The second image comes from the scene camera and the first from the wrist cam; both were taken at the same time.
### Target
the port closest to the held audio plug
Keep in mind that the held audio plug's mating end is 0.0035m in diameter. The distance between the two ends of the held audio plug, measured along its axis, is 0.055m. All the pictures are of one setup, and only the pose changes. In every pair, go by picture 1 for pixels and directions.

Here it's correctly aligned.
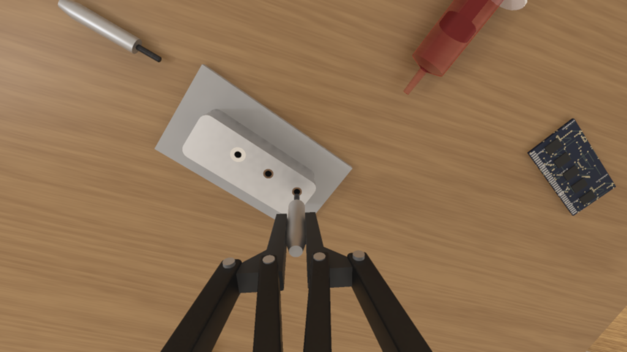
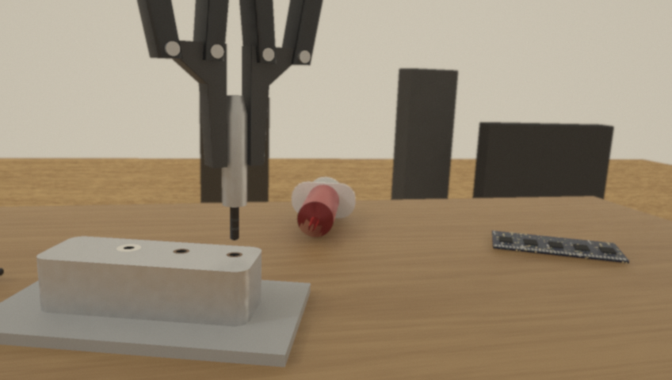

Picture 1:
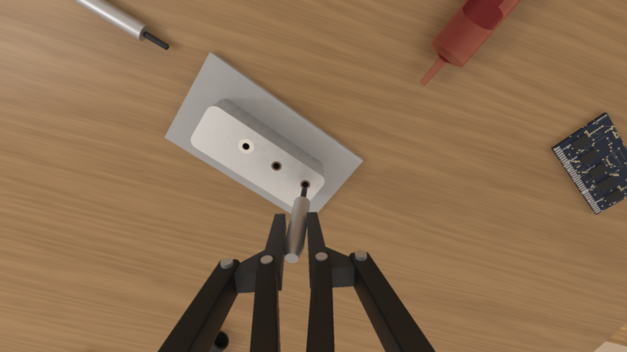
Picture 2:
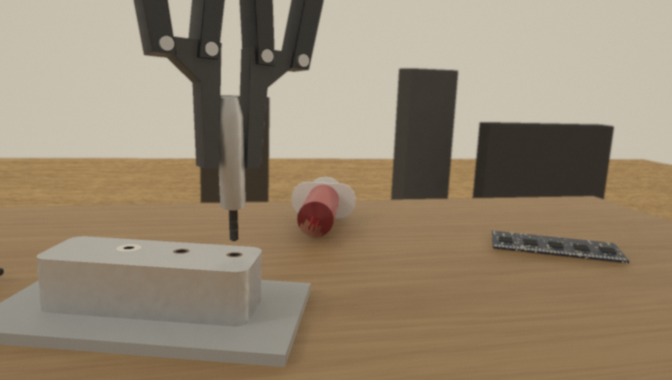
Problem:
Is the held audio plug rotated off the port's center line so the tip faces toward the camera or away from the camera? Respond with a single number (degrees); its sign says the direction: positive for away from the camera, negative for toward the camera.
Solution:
-5
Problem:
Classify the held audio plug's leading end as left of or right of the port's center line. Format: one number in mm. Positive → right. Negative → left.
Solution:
-0.2
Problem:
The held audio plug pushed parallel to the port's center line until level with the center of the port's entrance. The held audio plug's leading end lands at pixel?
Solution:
(304, 184)
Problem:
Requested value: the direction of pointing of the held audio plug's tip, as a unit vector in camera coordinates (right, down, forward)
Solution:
[0.08, -0.51, 0.86]
